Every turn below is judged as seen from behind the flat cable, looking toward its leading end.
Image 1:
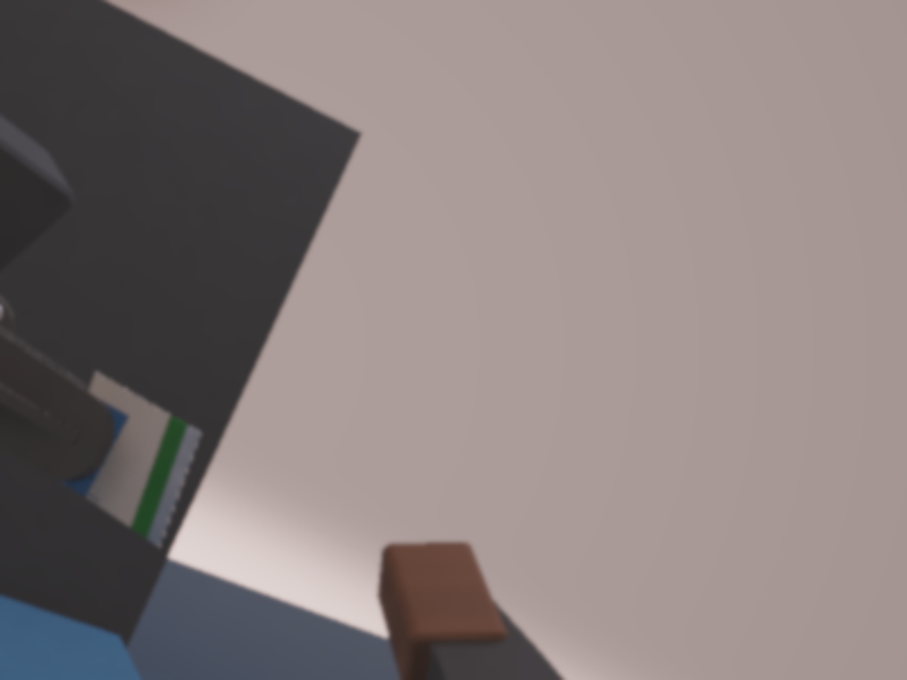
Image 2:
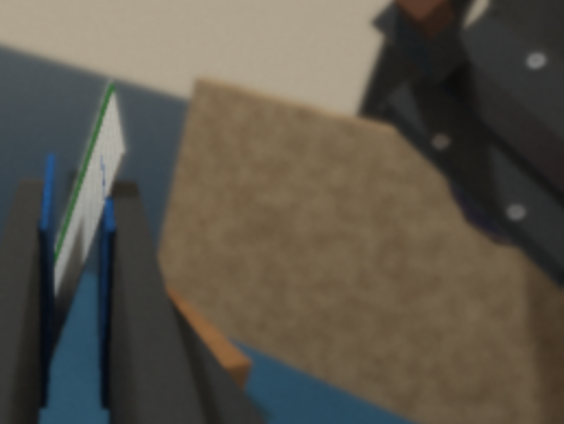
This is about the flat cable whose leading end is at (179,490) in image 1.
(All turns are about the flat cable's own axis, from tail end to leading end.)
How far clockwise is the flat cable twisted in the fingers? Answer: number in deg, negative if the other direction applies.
16
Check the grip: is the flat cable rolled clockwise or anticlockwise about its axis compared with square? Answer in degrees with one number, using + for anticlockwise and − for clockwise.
-16
